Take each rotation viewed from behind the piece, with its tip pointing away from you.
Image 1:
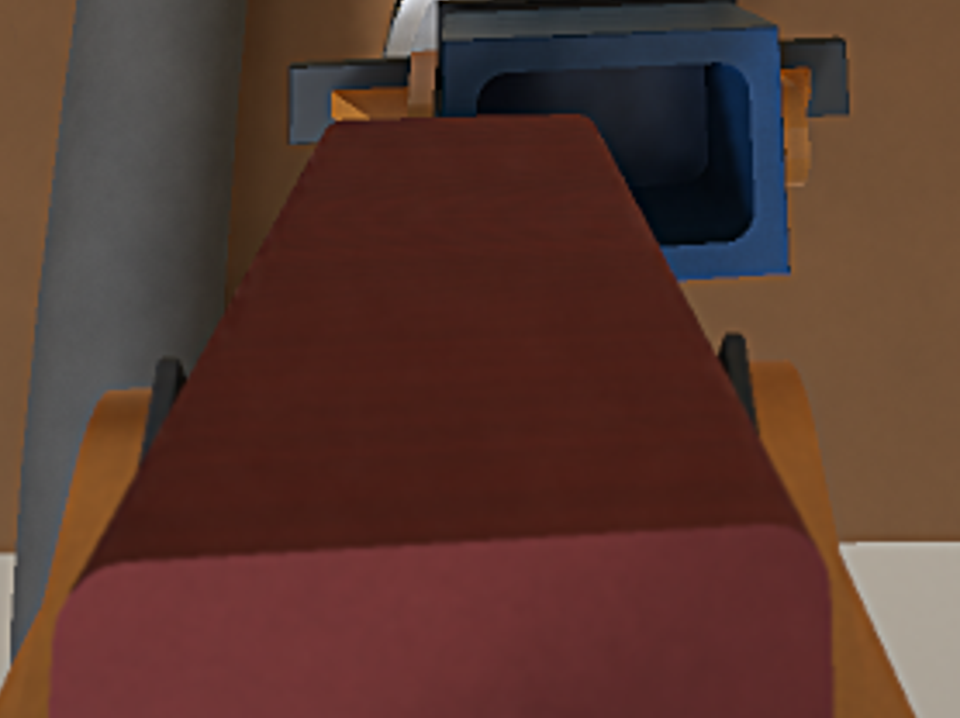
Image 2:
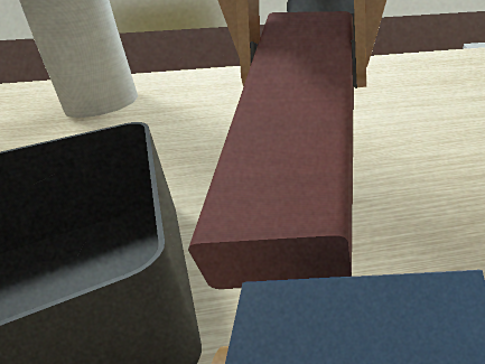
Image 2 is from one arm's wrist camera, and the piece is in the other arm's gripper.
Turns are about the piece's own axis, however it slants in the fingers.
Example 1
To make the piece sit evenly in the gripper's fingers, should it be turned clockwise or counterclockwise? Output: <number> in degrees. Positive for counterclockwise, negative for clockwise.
0
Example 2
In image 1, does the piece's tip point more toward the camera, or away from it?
Away
